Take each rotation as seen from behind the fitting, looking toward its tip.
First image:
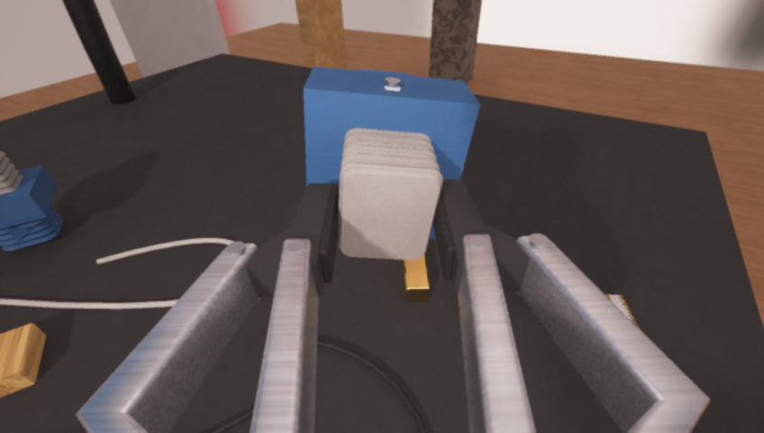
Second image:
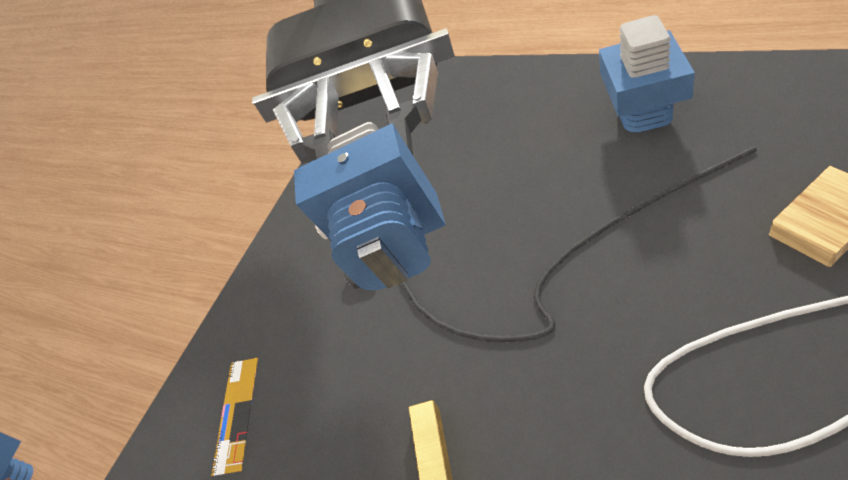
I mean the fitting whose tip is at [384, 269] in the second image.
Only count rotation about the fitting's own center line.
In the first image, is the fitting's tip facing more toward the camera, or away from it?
away
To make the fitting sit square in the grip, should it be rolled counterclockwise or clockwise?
counterclockwise
